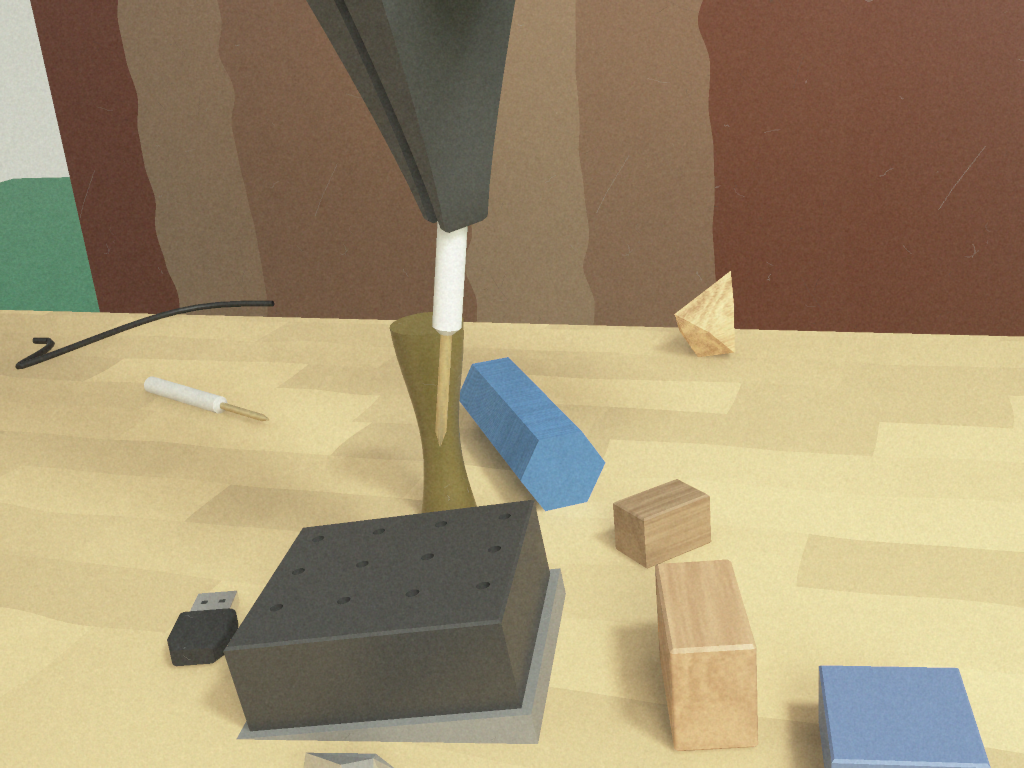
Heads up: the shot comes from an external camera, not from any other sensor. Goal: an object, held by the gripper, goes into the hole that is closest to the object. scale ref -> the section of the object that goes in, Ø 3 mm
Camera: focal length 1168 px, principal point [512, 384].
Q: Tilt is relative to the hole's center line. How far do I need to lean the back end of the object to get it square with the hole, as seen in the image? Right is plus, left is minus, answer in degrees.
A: -15°
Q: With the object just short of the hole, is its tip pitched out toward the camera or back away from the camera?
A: Back away from the camera
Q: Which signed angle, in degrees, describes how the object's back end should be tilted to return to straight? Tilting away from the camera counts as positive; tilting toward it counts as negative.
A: +4°
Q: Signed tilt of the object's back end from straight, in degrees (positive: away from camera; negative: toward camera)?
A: -4°
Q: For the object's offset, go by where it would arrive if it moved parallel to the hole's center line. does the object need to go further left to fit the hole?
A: yes
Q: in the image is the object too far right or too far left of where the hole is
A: too far right
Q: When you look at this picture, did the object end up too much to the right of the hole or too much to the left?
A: right
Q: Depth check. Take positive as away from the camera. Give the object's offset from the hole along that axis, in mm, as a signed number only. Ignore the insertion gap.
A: -1.6
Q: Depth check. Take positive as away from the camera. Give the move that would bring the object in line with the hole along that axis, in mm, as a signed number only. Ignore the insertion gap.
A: +1.6
